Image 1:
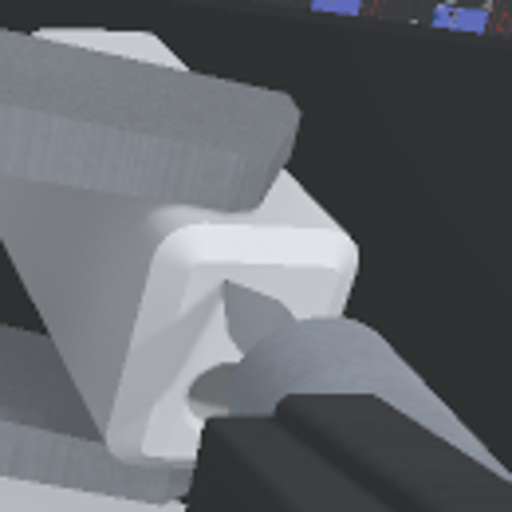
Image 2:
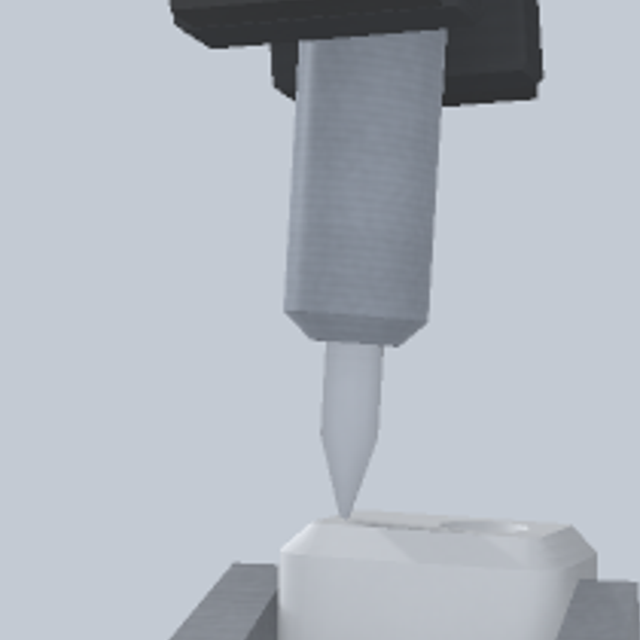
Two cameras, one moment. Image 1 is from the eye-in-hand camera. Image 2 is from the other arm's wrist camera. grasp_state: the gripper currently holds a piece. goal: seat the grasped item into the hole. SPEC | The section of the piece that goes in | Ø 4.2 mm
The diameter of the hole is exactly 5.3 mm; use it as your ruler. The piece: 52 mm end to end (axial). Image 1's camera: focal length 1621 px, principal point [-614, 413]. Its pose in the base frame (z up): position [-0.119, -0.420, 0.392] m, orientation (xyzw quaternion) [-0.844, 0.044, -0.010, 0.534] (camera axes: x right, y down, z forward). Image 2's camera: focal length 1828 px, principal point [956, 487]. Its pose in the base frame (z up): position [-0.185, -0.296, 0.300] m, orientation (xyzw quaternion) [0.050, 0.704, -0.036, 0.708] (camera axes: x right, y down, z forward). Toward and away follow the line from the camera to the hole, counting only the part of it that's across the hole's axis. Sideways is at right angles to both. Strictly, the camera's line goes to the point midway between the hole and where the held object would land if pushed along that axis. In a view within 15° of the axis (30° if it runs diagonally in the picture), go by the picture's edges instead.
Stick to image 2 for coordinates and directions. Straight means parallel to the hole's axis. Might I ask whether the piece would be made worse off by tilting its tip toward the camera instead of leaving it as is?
Yes
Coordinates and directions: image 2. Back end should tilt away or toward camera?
toward
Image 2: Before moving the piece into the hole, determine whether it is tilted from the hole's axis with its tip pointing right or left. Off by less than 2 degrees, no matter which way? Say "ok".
ok
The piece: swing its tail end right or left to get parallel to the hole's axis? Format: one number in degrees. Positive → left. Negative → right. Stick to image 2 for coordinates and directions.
+1.2
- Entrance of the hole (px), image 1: [226, 399]
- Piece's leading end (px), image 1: [226, 284]
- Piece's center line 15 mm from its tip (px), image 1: [307, 382]
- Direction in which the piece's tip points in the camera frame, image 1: [0.08, -0.51, 0.85]
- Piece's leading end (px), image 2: [344, 518]
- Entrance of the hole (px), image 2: [484, 526]
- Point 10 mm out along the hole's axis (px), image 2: [490, 396]
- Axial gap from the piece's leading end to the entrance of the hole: 0.2 mm
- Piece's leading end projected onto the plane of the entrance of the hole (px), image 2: [344, 520]
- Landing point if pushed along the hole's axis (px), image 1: [225, 283]
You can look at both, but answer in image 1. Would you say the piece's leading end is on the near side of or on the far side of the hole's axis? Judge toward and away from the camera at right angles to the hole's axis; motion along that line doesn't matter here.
Near side
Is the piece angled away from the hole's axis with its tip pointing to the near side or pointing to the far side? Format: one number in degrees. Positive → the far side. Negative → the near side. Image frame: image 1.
-1.8
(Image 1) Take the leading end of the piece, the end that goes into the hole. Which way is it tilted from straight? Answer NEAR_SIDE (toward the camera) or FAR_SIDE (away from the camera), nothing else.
NEAR_SIDE
